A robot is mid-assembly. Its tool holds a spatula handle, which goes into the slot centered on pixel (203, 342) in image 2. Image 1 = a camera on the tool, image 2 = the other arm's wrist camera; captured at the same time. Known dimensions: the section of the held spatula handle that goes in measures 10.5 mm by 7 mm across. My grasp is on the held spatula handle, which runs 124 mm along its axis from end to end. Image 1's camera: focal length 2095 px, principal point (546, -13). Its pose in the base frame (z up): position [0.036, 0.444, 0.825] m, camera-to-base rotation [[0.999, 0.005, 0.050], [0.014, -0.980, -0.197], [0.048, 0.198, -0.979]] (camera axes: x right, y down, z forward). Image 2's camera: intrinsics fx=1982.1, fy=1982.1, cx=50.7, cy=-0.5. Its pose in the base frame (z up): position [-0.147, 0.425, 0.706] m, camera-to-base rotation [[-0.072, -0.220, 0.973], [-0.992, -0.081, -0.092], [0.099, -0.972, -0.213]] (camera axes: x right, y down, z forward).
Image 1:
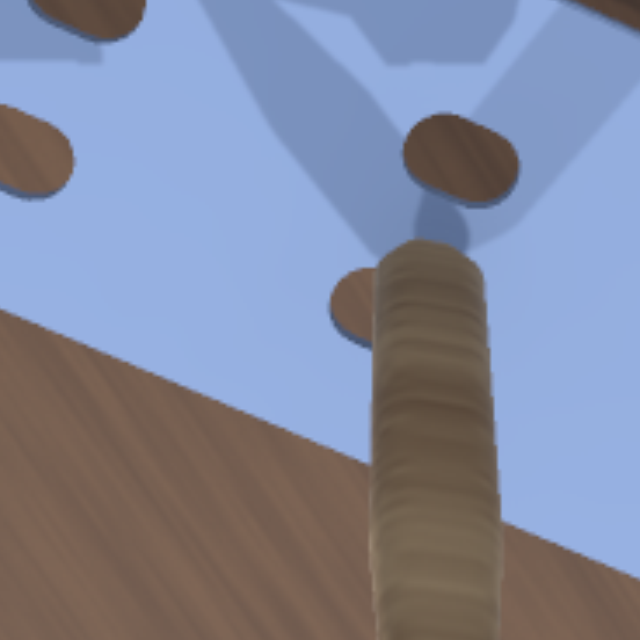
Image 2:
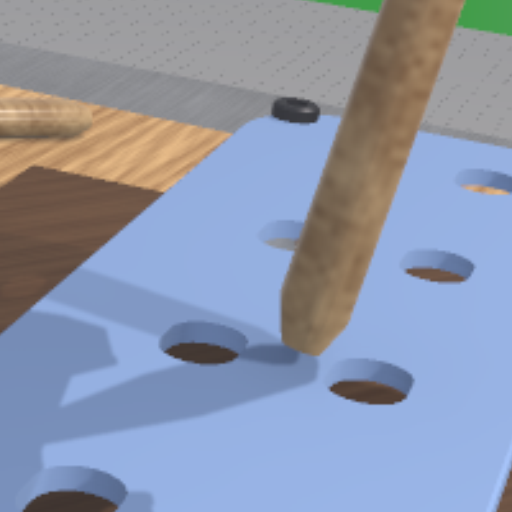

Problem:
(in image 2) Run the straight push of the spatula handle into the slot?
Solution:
No. Tilt the spatula handle's back end 12° left and 4° closer to the camera, pivoting on its leading end. Roll it 13° clockwise, as seen from its back end. Move the spatula handle 9.6 mm left and 1.0 mm farther from the camera. Then push it straight in.
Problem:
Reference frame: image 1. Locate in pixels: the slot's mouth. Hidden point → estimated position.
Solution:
(461, 161)
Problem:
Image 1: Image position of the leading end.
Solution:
(428, 259)
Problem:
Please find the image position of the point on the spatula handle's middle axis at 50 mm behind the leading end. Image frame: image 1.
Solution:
(437, 609)
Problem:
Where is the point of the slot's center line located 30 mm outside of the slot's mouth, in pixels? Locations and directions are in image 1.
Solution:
(464, 264)
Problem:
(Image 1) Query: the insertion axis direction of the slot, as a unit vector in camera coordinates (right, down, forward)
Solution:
[-0.05, -0.20, 0.98]
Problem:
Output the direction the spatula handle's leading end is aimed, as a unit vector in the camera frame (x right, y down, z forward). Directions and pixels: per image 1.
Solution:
[-0.06, -0.40, 0.91]
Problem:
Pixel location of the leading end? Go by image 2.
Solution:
(301, 342)
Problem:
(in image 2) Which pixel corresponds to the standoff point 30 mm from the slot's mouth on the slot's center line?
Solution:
(239, 53)
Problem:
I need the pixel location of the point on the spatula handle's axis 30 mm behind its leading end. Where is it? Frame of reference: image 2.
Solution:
(402, 60)
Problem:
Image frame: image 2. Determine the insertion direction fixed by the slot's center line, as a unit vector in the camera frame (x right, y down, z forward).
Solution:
[-0.10, 0.97, 0.21]
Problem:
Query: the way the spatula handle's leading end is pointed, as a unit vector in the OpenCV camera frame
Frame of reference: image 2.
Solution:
[-0.30, 0.94, 0.17]
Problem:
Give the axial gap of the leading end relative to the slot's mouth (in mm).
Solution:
1.9 mm
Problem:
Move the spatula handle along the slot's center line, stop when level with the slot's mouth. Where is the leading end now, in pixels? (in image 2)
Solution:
(298, 360)
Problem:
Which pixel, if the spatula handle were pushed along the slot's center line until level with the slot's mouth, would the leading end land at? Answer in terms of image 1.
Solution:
(428, 253)
